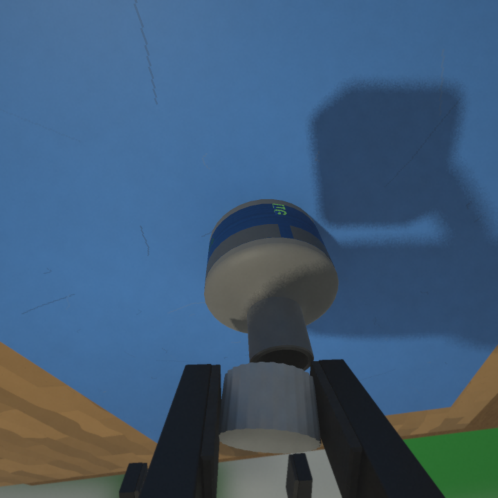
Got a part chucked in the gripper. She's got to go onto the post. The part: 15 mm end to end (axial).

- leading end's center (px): (268, 381)
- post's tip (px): (281, 363)
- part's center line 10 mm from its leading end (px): (268, 421)
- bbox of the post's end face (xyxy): [250, 347, 312, 378]
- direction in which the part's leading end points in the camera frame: [0.06, -0.68, 0.73]
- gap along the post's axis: 5 mm
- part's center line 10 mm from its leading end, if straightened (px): (272, 420)
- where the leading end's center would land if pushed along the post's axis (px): (266, 363)
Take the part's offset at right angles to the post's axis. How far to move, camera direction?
1 mm away from the camera.
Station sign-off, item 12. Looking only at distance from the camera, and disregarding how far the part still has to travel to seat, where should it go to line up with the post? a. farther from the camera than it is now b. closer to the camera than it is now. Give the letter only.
a
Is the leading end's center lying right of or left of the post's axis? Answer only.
left
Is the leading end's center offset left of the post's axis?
yes
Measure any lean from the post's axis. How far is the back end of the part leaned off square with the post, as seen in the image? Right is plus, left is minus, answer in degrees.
-7°
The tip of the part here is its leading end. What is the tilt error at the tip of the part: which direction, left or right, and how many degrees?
Right, 7°
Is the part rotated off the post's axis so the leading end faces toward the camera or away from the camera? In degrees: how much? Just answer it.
3° toward
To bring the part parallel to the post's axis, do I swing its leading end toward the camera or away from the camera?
away
